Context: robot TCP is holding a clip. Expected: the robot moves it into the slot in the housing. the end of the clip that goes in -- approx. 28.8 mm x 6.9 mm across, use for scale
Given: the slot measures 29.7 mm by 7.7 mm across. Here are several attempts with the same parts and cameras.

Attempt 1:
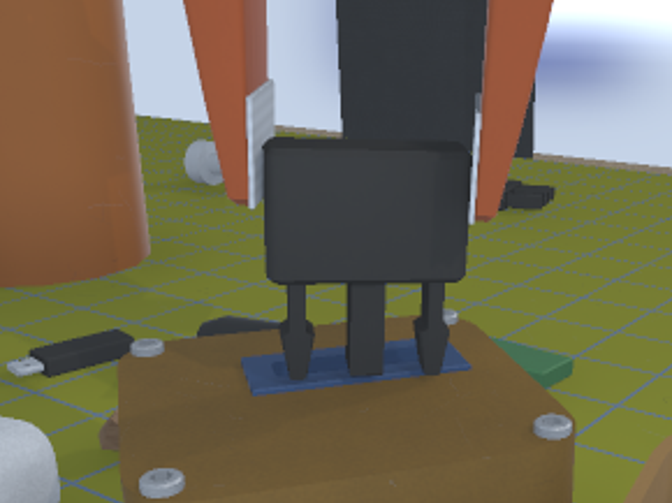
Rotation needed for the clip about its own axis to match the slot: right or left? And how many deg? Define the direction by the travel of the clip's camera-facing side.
right, 6°
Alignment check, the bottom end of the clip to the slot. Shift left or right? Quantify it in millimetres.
left, 1.5 mm
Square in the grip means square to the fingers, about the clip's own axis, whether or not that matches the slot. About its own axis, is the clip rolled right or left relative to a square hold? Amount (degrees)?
right, 13°
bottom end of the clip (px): (364, 369)
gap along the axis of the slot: 1.0 mm

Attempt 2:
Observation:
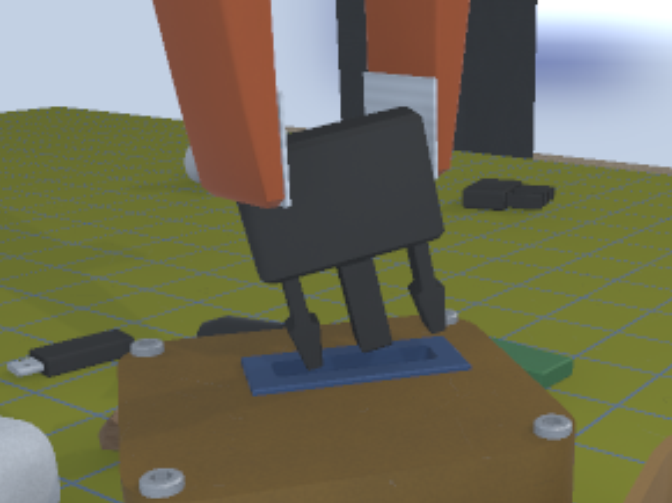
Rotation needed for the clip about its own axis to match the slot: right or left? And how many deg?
right, 1°
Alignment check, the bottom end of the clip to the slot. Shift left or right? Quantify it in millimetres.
left, 3.5 mm
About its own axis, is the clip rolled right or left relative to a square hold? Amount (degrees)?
left, 31°
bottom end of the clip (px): (374, 343)
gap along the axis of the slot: 2.8 mm
